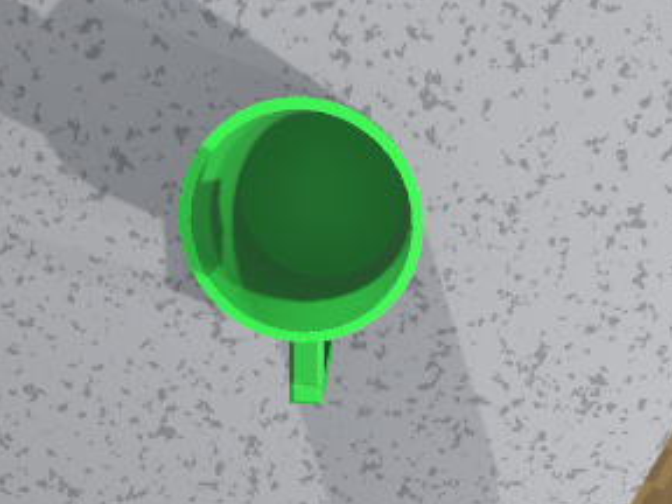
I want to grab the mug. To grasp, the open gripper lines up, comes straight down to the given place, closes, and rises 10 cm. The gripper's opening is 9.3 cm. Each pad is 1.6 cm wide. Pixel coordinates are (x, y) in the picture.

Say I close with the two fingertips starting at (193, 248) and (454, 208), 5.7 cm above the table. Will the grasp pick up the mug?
Yes
